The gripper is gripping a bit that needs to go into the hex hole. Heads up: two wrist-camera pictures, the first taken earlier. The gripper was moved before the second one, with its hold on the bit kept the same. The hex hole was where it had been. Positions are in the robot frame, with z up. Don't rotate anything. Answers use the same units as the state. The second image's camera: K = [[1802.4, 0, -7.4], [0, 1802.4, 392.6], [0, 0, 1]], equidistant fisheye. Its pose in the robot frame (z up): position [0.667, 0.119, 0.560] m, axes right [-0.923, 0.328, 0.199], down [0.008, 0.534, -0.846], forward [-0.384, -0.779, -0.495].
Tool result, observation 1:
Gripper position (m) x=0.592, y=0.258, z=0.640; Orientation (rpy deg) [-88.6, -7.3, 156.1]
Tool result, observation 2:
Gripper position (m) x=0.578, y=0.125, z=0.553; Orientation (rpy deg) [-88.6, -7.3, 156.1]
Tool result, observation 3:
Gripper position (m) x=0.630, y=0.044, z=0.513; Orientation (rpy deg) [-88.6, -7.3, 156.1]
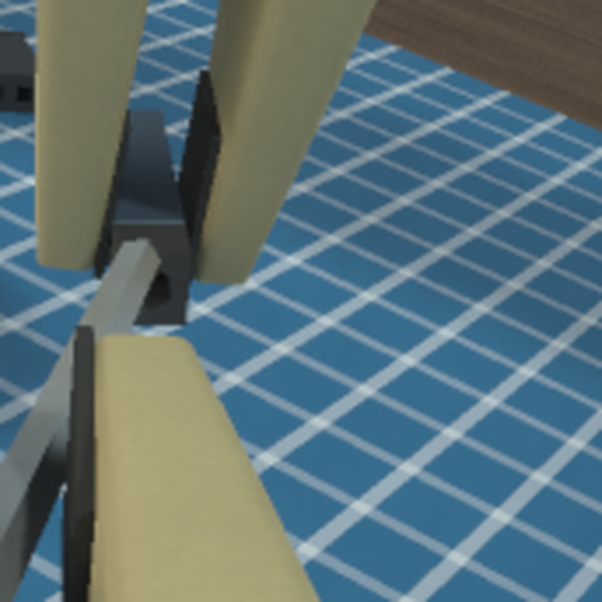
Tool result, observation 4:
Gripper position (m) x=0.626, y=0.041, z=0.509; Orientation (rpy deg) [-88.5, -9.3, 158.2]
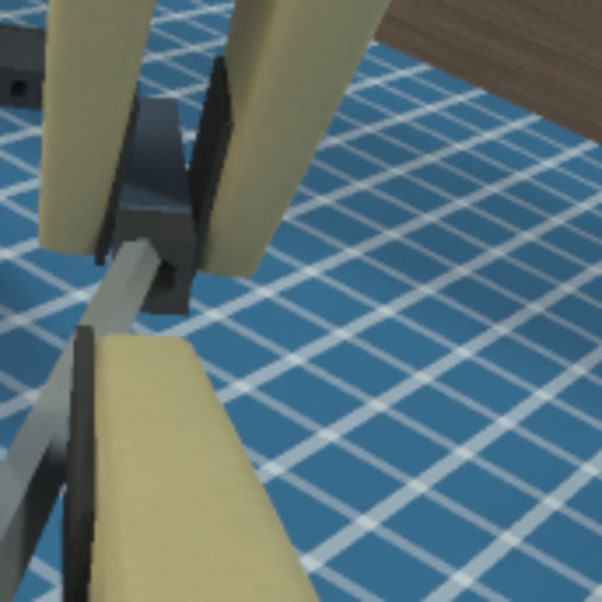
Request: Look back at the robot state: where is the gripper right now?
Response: x=0.626, y=0.041, z=0.509

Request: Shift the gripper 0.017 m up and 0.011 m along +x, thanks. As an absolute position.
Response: x=0.637, y=0.041, z=0.526

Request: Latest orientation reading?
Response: [-88.5, -9.3, 158.2]
